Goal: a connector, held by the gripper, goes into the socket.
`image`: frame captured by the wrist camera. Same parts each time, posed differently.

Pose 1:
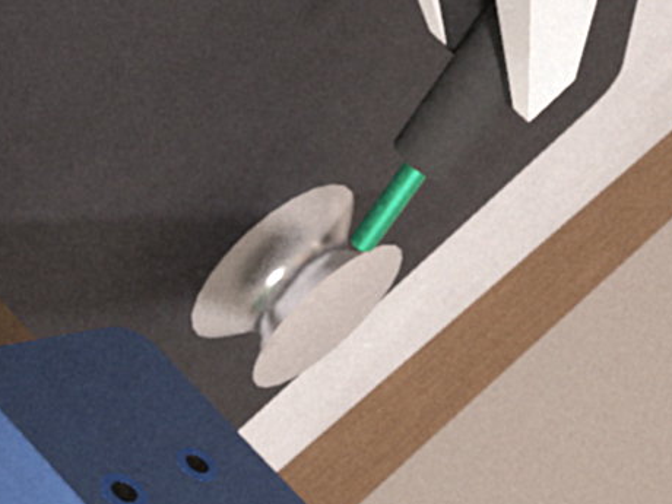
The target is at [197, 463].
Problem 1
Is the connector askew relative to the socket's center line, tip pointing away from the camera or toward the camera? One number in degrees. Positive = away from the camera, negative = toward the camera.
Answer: 7
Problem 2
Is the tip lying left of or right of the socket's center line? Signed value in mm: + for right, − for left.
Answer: -1
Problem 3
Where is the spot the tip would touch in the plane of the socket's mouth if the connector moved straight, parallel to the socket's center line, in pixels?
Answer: [185, 469]
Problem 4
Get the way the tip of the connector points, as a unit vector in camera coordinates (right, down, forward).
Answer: [-0.59, 0.69, 0.43]

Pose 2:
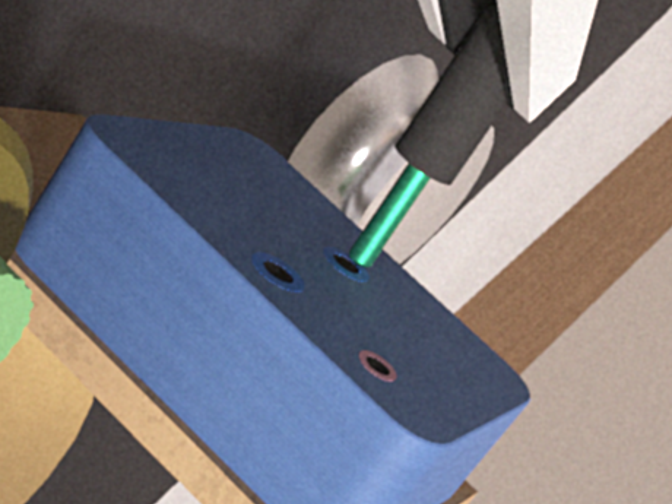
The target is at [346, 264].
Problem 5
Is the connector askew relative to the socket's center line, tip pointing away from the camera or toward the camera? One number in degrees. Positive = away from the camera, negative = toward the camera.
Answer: -1
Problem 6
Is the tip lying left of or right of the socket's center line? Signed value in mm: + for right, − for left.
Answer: 1
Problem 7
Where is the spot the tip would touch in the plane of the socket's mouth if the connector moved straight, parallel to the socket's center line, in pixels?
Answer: [357, 262]
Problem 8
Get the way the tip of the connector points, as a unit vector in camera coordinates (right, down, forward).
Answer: [-0.58, 0.77, 0.28]

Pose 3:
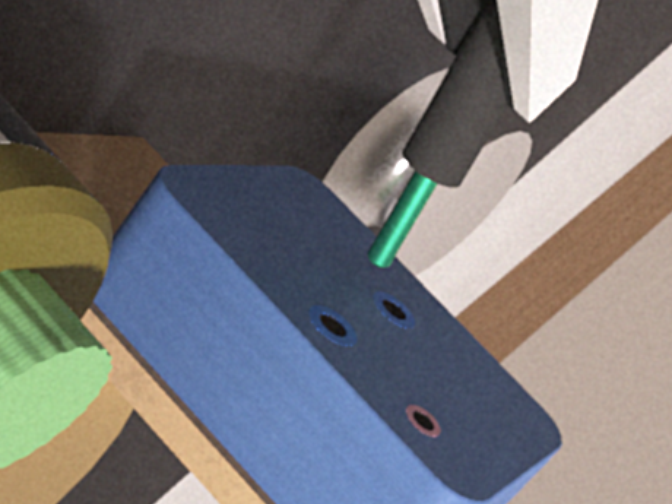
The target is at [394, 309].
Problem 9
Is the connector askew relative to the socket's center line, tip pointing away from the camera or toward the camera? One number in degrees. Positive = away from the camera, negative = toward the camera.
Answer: 4
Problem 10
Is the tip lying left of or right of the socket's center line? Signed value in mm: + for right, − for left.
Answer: -7
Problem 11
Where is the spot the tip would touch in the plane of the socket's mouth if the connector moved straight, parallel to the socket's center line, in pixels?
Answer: [364, 277]
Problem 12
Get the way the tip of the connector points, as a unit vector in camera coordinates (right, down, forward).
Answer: [-0.51, 0.75, 0.41]

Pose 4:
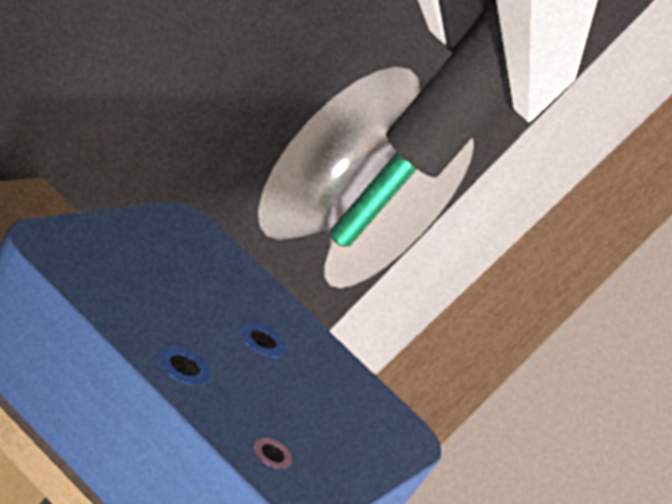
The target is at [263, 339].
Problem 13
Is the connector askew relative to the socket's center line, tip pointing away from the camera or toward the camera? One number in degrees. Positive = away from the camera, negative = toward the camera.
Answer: -3
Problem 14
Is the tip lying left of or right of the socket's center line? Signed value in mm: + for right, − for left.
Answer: 1
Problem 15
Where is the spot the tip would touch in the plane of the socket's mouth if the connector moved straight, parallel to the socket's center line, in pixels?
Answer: [270, 343]
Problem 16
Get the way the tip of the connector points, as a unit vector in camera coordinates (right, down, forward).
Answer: [-0.66, 0.68, 0.31]

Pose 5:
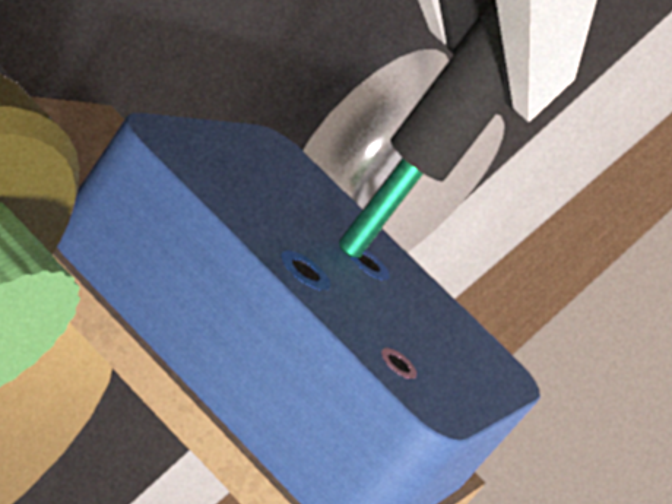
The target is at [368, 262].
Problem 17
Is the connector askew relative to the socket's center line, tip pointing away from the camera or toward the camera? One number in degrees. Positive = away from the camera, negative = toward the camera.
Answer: 0
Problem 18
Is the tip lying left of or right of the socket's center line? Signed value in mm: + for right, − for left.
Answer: -3
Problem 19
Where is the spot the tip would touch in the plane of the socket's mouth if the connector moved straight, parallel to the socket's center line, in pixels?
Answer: [346, 251]
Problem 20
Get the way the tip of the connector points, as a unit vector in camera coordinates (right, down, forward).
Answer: [-0.62, 0.73, 0.29]

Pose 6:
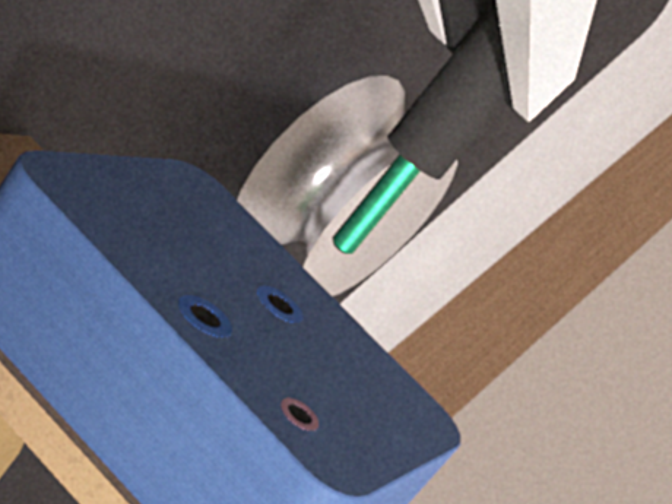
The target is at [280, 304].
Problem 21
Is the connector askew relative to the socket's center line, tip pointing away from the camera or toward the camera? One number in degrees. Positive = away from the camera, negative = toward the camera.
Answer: -1
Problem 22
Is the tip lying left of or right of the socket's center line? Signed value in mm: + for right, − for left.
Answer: 2
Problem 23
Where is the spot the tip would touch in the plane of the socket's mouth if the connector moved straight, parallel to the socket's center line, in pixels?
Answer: [298, 300]
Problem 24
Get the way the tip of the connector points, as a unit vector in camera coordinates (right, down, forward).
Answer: [-0.65, 0.72, 0.26]

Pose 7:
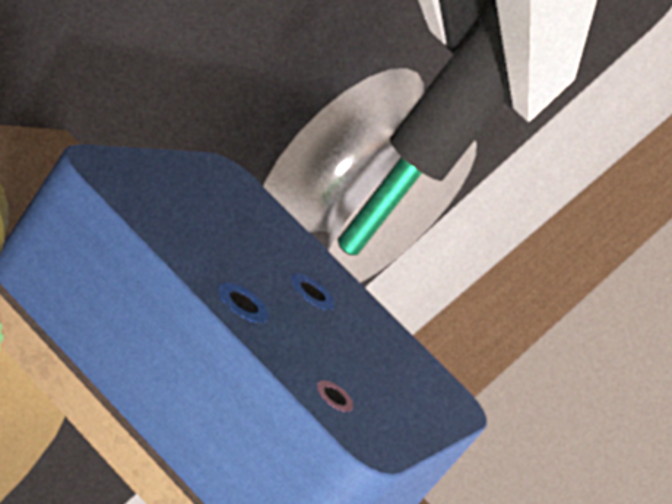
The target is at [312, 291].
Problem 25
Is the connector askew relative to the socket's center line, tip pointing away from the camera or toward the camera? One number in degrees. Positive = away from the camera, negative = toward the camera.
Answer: 0
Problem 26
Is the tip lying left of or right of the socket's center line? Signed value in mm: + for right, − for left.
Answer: 0
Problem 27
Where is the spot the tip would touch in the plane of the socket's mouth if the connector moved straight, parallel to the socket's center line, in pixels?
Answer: [312, 291]
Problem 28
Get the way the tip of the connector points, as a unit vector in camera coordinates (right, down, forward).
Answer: [-0.63, 0.72, 0.29]

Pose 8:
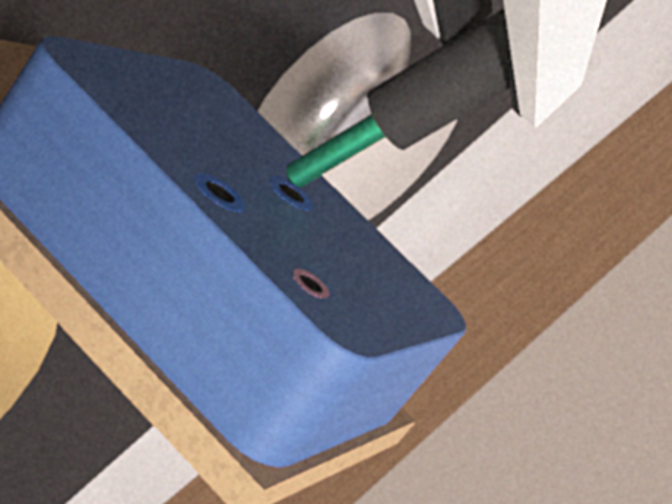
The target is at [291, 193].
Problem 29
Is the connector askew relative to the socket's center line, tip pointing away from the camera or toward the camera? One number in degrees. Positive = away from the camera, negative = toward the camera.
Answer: 8
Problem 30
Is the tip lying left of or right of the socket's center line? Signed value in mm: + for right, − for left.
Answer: -1
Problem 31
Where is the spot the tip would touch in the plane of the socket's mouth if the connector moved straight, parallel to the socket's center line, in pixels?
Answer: [282, 189]
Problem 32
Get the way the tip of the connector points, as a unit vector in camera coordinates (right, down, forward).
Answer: [-0.85, 0.43, 0.31]
